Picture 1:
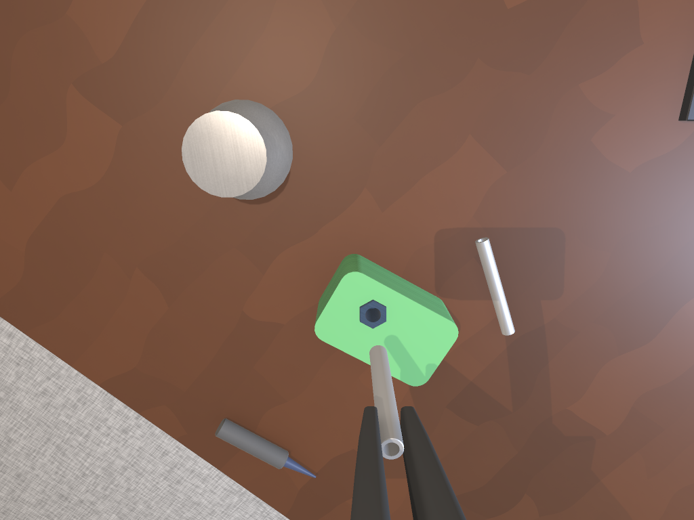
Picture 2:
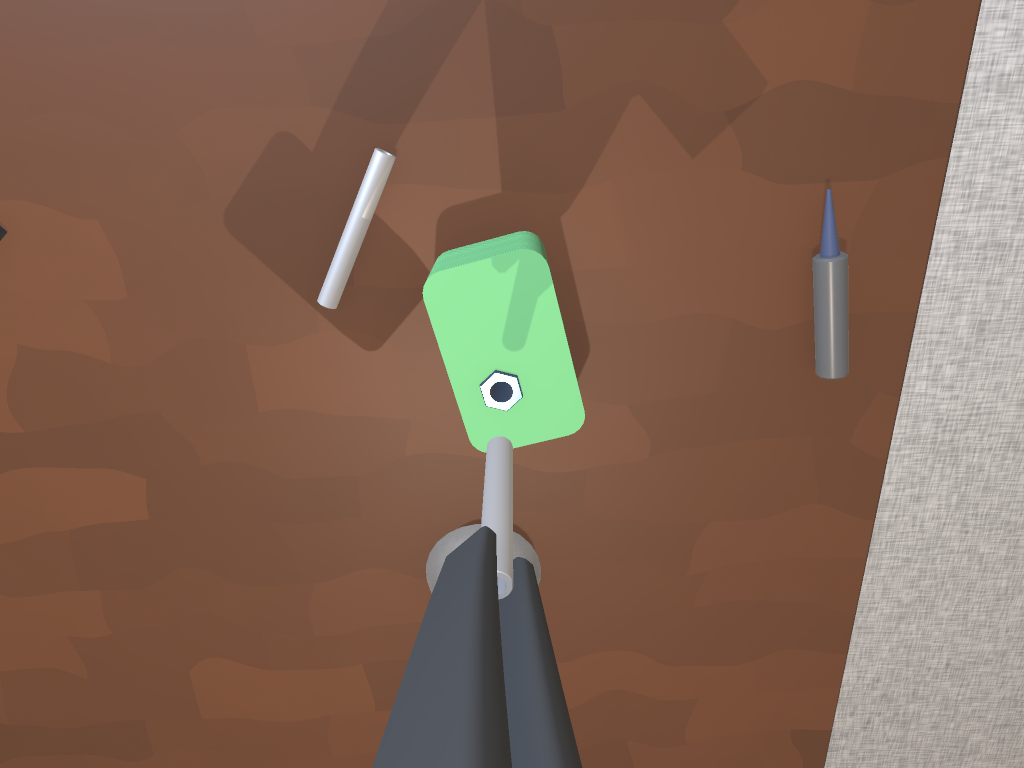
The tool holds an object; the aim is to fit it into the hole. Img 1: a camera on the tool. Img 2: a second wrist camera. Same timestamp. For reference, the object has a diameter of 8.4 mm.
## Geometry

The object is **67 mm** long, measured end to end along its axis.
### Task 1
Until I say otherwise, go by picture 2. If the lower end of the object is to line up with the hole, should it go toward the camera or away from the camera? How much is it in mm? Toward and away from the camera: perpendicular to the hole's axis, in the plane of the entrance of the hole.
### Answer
0.0 mm
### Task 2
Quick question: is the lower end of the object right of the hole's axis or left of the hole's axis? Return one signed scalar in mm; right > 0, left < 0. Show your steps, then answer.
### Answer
Leading end at (499, 447), hole at (501, 392)
Gap along the axis ≈ 45.7 mm
Pushed straight in, it lands at (501, 391)
Its miss has a component of 0.4 px right
Scale that way ≈ 2.58 px/mm
Offset = 0.4 / 2.58 = 0.2 mm
Answer: 0.2
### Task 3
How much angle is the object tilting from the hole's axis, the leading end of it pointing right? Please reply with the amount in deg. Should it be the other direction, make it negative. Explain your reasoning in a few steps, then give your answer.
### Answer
Leading end at (499, 447)
50 mm back along its center line: (496, 541)
If it were straight, that would be at (496, 541)
The difference has a component of 0.1 px right
At about 3.92 px/mm, that's 0.1 / 3.92 = 0.0 mm
Its rear end leans asin(0.0 / 50) = 0° that way
Answer: 0
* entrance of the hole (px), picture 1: (373, 315)
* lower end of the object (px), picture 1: (378, 353)
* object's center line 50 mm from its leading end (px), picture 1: (387, 417)
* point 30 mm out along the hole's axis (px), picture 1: (376, 338)
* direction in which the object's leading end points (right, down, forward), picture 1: [0.00, -0.28, 0.96]
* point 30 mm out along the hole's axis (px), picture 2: (500, 426)
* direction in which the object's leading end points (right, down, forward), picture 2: [0.00, -0.39, 0.92]
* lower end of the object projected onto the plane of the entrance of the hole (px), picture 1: (372, 315)
